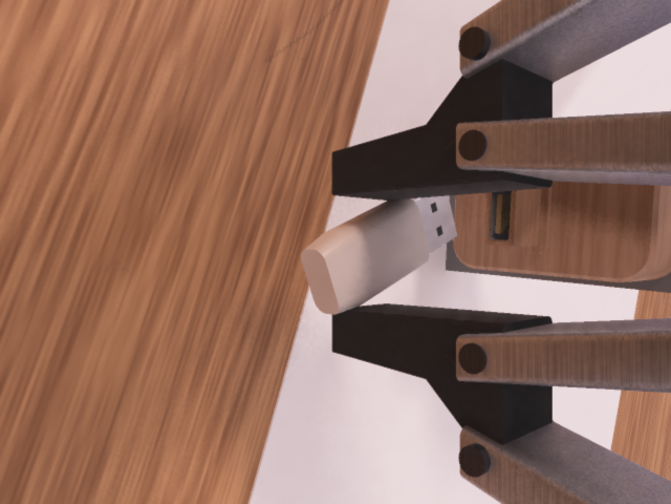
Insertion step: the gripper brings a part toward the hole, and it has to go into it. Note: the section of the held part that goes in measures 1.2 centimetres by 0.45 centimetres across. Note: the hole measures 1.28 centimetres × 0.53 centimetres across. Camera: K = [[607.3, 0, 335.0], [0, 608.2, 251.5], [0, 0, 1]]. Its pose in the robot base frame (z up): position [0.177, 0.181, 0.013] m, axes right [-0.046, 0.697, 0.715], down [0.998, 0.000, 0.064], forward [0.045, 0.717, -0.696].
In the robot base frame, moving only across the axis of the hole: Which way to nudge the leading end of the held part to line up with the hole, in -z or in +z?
+z
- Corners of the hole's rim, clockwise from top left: (492, 187), (511, 187), (508, 240), (489, 239)
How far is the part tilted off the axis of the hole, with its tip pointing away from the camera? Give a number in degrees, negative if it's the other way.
-1
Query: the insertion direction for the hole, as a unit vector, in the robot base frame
[0.00, 1.00, 0.00]
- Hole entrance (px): (500, 213)
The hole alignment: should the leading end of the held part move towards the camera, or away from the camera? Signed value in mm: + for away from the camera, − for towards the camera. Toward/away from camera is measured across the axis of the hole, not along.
-1.0
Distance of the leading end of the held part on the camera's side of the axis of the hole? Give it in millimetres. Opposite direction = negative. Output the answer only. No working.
-1.0
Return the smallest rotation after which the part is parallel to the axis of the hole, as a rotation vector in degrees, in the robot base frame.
[-3, 0, -22]
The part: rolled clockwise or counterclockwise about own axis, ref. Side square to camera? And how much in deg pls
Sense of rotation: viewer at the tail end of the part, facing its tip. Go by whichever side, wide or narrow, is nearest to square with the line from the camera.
Clockwise, 22 degrees
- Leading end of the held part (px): (444, 210)
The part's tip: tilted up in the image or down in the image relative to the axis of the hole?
Up
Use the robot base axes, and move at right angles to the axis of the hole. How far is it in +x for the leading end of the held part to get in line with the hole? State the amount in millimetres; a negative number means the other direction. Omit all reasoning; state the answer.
-0.3
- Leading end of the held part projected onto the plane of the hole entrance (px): (496, 215)
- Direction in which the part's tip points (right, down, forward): [0.69, -0.38, 0.62]
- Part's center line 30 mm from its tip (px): (351, 263)
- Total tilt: 22 degrees
